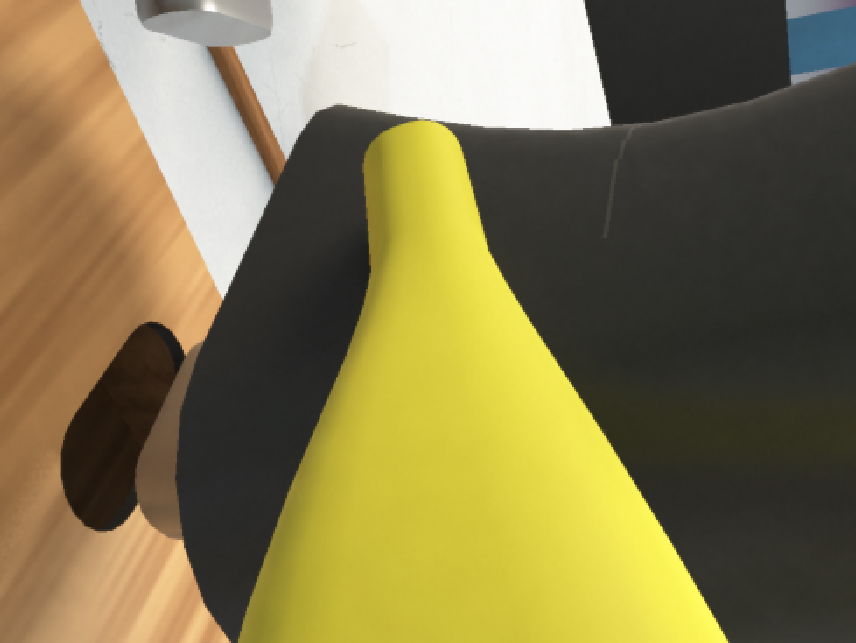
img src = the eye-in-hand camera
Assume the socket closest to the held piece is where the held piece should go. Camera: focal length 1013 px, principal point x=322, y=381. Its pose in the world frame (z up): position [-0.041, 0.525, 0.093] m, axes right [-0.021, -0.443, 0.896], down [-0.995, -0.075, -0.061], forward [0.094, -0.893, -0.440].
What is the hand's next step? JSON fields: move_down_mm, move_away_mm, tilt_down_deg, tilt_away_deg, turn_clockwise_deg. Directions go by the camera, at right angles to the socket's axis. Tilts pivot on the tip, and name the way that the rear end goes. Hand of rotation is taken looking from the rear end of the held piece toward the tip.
{"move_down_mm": -1.6, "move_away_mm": 1.6, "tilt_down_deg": 2, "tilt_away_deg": 4, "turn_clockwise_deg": 8}

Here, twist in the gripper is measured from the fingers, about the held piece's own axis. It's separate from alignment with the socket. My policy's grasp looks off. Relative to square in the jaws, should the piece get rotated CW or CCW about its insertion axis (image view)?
CW

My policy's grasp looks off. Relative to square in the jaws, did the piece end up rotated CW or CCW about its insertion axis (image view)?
CCW

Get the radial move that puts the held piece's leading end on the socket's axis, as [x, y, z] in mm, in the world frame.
[1.7, -1.5, 0.0]

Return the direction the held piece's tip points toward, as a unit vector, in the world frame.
[-0.04, -0.08, -1.00]

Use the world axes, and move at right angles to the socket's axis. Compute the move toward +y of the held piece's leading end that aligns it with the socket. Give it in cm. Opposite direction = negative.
-0.15

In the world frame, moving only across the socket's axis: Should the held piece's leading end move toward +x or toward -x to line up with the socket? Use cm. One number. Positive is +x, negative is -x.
+0.17

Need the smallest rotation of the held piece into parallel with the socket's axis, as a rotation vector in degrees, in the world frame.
[4, -2, 0]
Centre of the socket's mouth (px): x=132, y=422
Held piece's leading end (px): x=190, y=433
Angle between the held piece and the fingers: 70°
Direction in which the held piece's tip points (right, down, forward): [-0.86, 0.10, 0.50]
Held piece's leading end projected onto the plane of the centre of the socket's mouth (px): x=123, y=437
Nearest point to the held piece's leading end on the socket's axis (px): x=198, y=418
